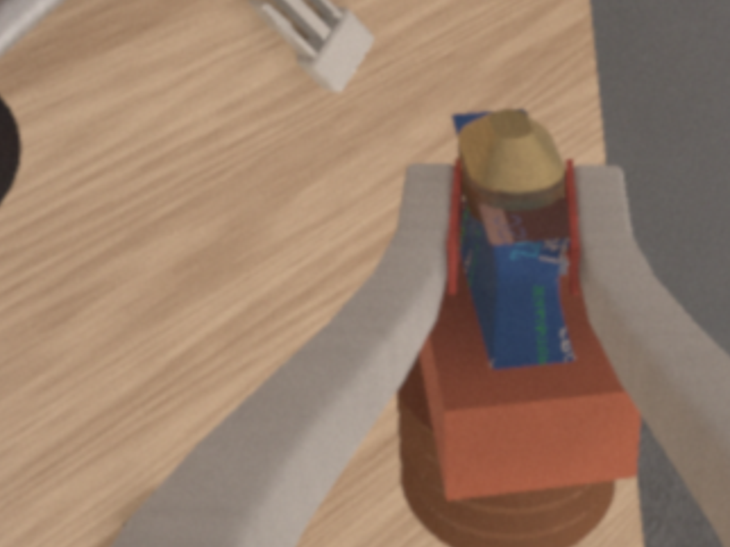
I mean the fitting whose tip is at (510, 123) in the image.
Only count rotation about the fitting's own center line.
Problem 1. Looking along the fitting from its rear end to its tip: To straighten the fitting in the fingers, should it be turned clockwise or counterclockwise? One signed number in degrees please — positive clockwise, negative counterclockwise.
-11

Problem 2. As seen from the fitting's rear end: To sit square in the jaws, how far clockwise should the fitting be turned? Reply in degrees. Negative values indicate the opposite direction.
-11

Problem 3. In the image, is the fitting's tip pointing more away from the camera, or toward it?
toward
